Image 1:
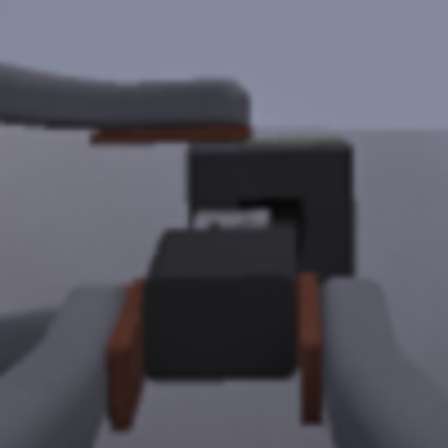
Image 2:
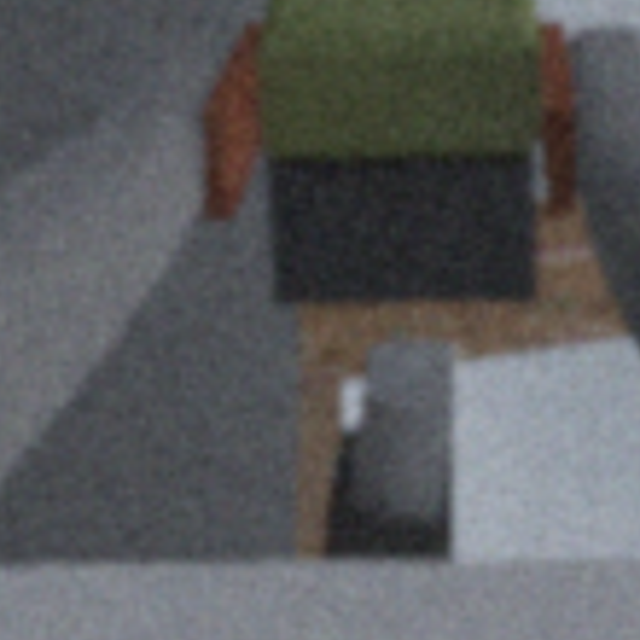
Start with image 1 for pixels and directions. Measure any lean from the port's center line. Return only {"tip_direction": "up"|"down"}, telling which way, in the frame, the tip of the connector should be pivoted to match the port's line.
{"tip_direction": "down"}
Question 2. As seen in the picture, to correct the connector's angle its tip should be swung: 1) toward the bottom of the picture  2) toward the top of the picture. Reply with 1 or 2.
1
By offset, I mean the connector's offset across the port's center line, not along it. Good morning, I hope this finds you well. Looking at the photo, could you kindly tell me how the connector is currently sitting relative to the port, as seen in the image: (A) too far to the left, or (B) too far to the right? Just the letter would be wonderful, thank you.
A
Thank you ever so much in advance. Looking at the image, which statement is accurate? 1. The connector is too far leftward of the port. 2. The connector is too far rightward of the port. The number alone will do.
1
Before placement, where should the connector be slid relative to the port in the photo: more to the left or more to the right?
It should be slid more to the right.
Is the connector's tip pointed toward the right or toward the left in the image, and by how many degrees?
Toward the right, 2°
